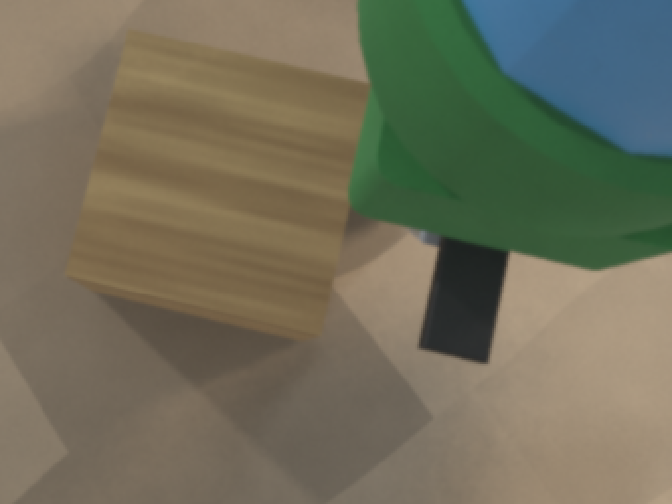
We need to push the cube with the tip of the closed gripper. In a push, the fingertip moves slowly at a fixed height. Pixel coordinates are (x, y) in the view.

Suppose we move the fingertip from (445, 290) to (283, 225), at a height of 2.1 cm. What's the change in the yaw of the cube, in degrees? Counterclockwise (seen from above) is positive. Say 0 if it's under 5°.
0
